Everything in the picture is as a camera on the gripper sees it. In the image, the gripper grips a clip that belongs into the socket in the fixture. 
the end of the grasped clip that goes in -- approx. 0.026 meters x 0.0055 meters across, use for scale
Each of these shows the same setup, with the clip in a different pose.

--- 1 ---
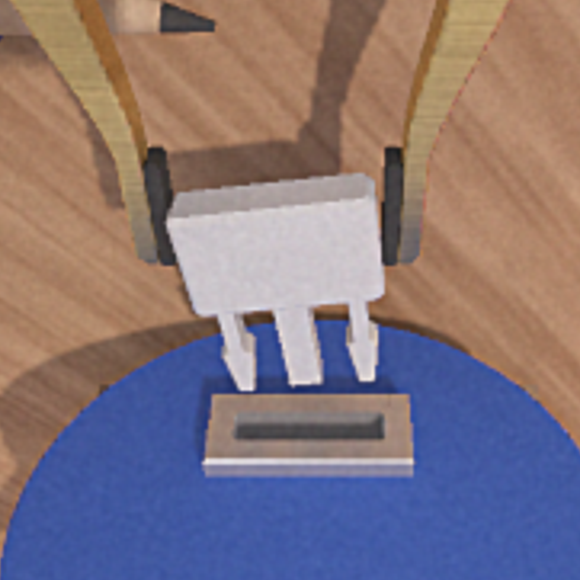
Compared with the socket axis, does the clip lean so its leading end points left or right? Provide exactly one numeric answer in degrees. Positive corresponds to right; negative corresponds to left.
7
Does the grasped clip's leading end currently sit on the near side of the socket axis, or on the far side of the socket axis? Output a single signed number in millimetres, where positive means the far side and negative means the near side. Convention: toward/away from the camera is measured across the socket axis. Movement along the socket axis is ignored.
3
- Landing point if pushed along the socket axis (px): (308, 415)

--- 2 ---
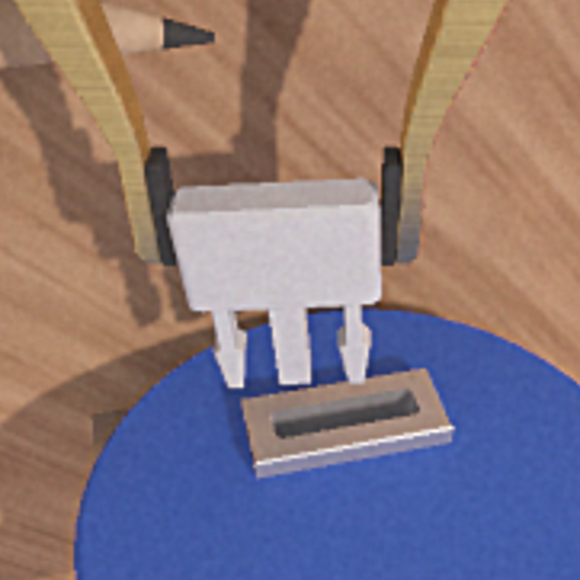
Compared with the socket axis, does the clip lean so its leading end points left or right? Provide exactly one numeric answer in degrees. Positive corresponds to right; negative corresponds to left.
3
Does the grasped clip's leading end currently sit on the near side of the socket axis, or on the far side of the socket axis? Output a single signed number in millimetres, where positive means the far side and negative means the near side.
-2
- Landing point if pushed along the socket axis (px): (298, 422)

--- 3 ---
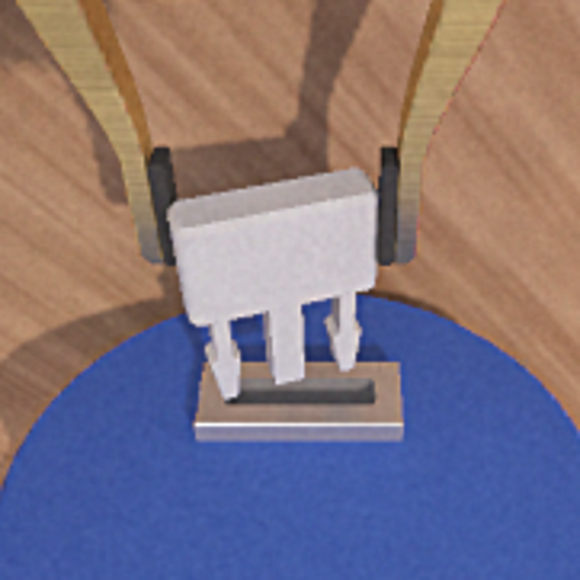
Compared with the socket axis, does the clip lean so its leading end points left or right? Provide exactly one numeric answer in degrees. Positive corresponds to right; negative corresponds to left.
0
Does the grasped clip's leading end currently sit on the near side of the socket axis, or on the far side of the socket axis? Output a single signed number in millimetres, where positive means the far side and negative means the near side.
-2
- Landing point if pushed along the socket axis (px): (287, 399)

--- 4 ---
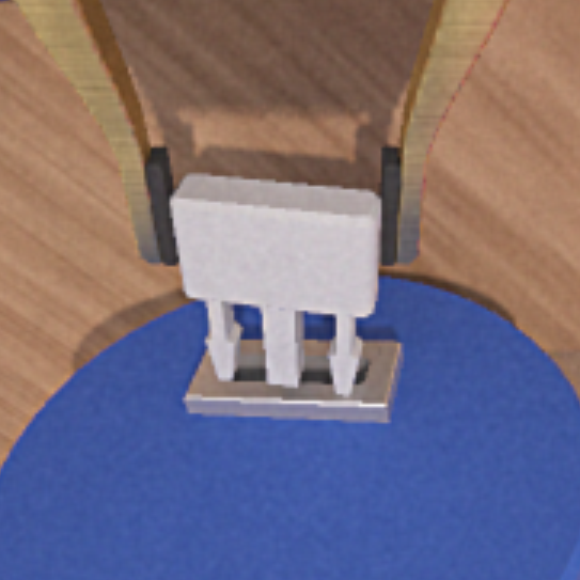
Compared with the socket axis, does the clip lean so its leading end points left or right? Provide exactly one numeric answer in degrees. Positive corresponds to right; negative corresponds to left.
-8
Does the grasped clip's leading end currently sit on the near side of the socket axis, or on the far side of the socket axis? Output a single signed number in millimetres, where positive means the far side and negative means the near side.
-4
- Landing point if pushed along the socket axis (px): (288, 384)

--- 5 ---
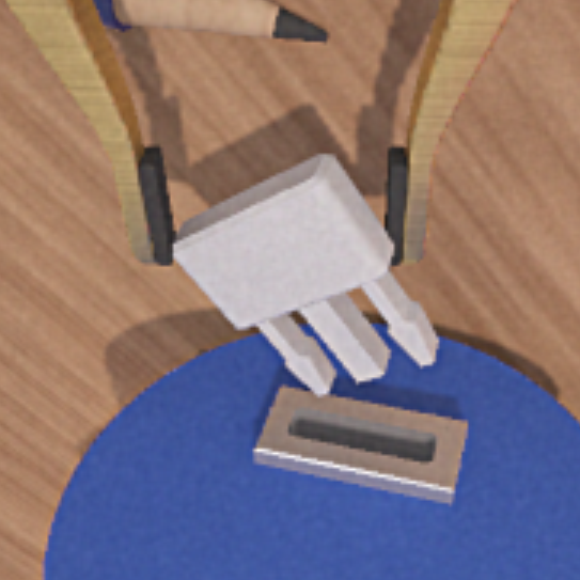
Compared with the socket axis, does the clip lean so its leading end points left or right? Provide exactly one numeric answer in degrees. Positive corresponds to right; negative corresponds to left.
33
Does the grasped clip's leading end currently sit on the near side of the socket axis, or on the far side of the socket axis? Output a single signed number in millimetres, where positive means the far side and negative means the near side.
0
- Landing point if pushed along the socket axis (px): (373, 435)

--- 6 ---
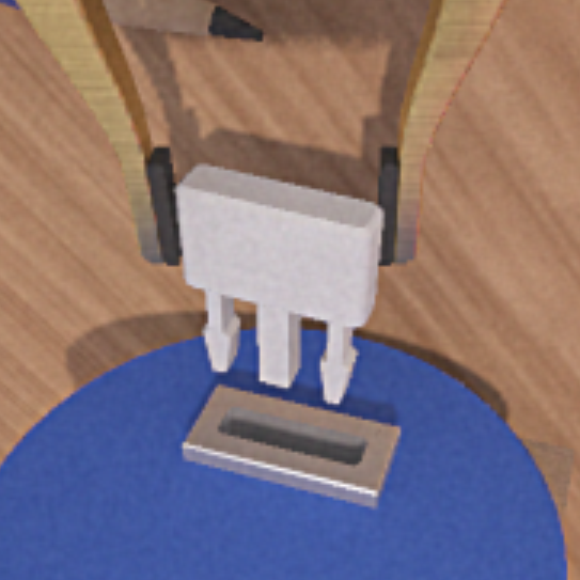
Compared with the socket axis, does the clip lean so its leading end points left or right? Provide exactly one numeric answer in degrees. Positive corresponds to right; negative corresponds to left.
-2
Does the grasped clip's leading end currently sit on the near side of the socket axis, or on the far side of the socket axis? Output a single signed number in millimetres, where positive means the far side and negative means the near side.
2
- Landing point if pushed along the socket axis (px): (283, 426)

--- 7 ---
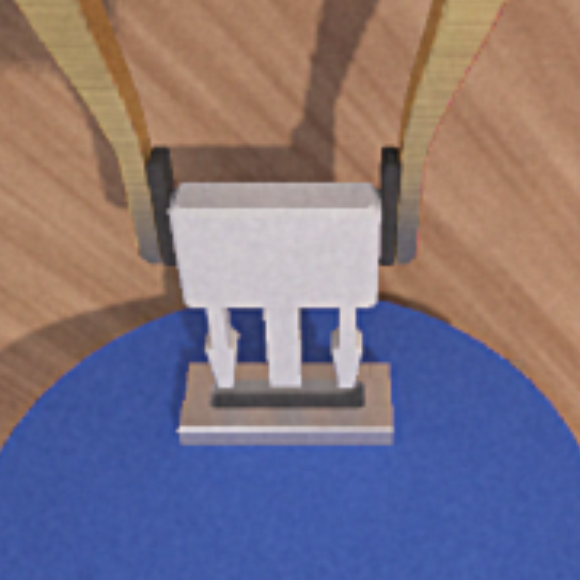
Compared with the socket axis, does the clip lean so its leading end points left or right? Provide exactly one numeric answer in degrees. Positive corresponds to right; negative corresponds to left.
0
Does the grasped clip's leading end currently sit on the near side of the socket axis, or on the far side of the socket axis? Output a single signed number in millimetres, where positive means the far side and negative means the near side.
0
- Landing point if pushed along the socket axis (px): (287, 394)

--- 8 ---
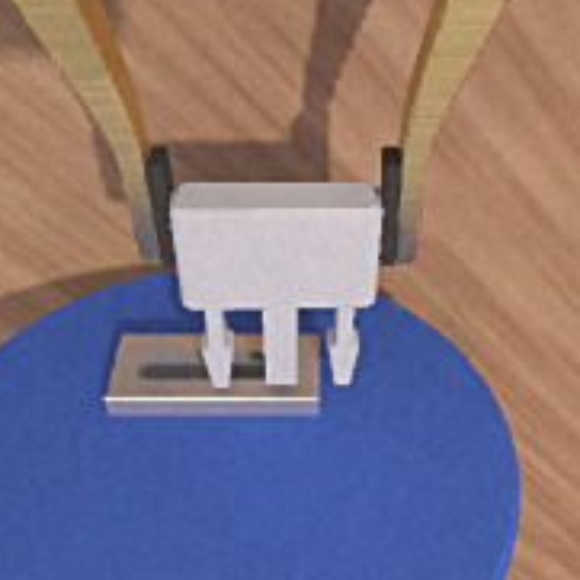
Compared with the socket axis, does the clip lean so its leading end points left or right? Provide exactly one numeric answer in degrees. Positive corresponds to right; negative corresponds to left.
-2
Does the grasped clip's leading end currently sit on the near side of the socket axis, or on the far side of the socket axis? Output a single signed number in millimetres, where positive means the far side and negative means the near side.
-6
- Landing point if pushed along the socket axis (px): (282, 382)
